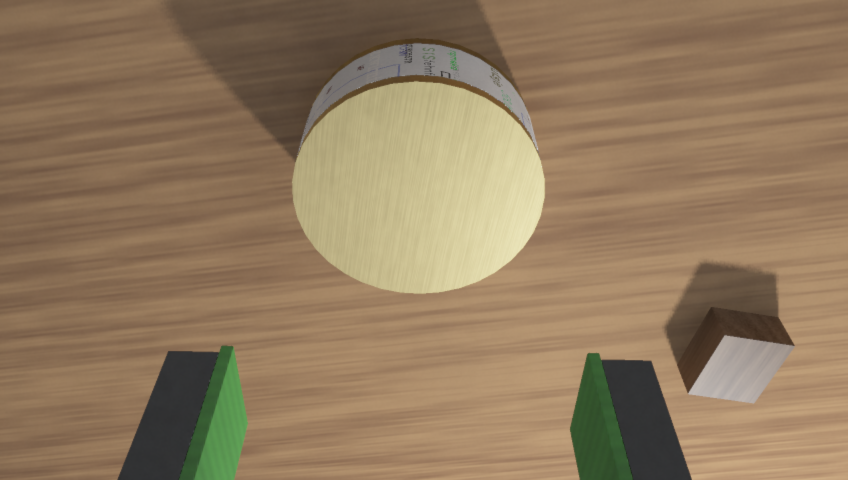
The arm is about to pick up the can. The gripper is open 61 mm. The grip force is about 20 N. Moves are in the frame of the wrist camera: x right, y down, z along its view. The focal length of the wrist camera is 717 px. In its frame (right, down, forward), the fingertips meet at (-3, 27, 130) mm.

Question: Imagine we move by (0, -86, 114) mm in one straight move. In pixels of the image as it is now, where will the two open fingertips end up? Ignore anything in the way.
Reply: (327, 65) and (506, 70)

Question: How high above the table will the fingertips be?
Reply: 7 mm

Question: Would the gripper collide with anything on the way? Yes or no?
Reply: Yes

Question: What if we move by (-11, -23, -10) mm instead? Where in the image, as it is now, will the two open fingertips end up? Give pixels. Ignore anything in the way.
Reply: (159, 258) and (523, 266)

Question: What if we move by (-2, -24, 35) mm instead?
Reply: (271, 251) and (536, 257)

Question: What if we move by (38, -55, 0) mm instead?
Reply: (453, 81) and (788, 90)

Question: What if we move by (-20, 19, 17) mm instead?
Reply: (165, 459) and (462, 464)

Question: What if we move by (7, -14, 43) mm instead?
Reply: (317, 291) and (569, 296)

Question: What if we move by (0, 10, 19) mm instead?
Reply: (263, 414) and (557, 419)

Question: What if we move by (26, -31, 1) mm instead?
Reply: (385, 213) and (718, 221)

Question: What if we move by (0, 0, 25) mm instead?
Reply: (273, 361) and (554, 367)
